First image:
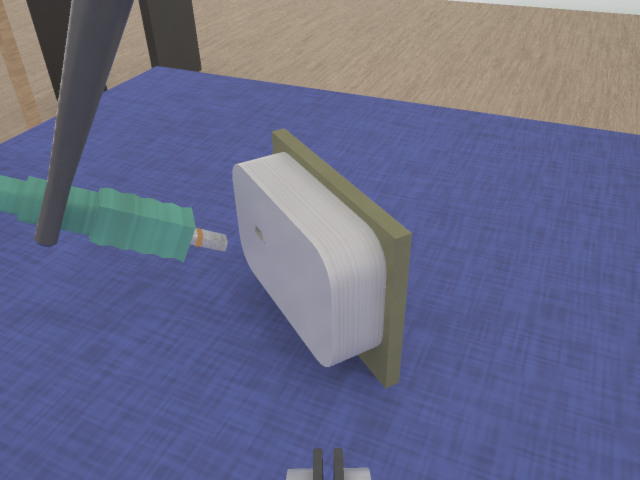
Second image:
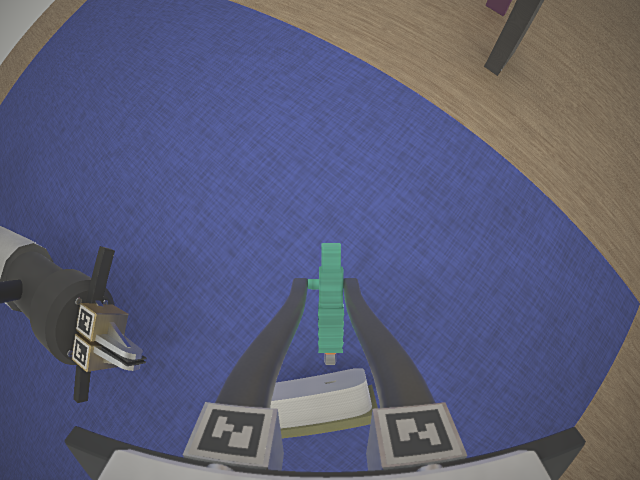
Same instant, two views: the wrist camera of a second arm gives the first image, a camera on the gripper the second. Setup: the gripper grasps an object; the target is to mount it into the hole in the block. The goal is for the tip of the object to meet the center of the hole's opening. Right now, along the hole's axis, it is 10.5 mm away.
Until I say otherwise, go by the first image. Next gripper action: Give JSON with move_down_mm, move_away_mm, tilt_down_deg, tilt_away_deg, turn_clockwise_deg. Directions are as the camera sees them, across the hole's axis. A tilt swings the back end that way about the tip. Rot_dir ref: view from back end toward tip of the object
{"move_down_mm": 0.6, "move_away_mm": -2.2, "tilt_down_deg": 29, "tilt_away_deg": 5, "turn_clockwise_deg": 1}
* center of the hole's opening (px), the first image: (259, 233)
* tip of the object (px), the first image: (225, 242)
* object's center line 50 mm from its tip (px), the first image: (45, 203)
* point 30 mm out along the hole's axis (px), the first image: (163, 264)
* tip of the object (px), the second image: (330, 363)
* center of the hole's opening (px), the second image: (330, 382)
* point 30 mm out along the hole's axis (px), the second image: (318, 330)
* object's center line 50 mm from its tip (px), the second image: (331, 280)
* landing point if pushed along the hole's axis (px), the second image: (334, 381)
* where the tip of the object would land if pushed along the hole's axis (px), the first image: (256, 232)
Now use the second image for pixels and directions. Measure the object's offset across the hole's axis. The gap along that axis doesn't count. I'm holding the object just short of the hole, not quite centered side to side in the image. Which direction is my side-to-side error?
Rightward.
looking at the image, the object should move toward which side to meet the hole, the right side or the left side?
the left side
